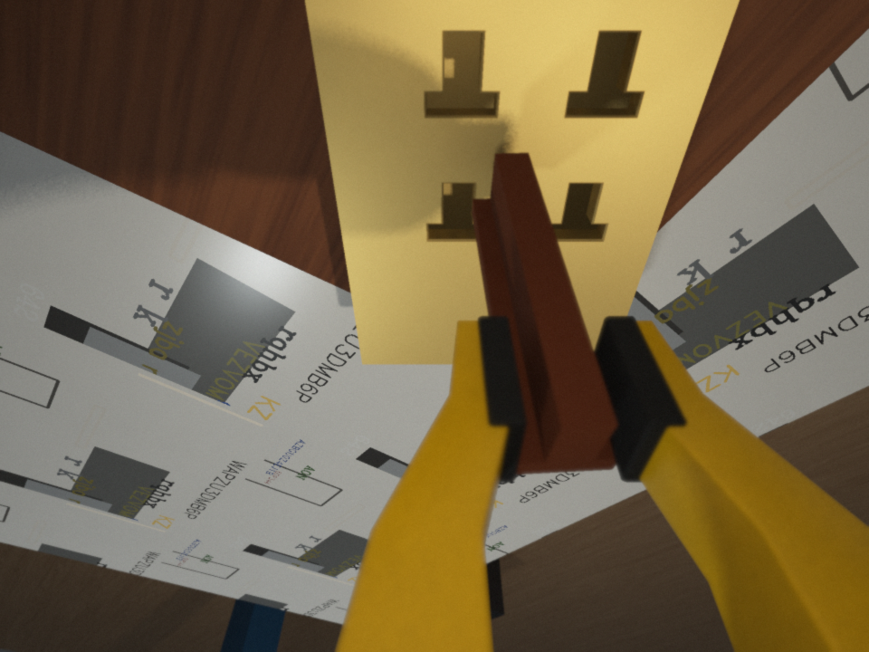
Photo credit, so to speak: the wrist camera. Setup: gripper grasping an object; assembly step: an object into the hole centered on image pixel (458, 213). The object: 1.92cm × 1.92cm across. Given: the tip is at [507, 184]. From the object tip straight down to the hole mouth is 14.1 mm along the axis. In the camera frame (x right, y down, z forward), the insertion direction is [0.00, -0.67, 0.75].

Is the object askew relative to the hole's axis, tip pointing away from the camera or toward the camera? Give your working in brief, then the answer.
If it were straight, the object would be seen about 25° from end-on
It's seen about 35° from end-on
Its back end leans 35 - 25 = 10° away from the camera, so its tip points toward the camera
Answer: Toward
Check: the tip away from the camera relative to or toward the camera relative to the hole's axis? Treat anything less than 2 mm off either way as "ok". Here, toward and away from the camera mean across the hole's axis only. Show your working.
Tip at [507, 184], hole at [458, 213]
Gap along the axis ≈ 14.1 mm
Pushed straight in, it lands at [502, 165]
Its miss has a component of 38.5 px toward the camera
Scale that way ≈ 2.97 px/mm
Offset = 38.5 / 2.97 = 13.0 mm
Answer: Toward
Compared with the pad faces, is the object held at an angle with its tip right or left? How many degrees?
3 deg left
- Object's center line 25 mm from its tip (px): [522, 242]
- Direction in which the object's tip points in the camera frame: [-0.06, -0.79, 0.61]
